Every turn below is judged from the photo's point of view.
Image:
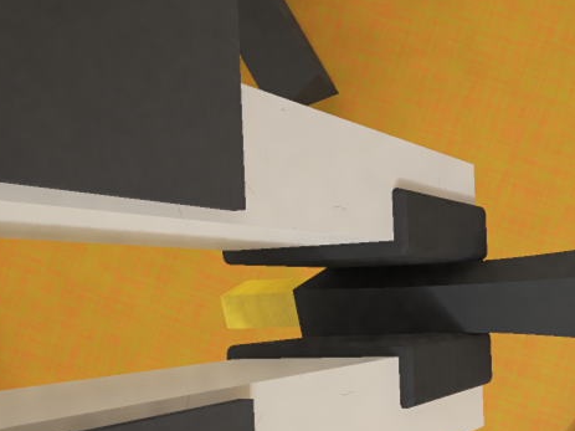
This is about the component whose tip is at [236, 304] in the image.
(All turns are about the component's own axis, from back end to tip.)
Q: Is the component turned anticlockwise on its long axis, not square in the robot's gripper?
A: Yes
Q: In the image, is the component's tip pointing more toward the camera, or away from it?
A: Away
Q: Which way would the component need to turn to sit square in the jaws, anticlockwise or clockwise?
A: Clockwise
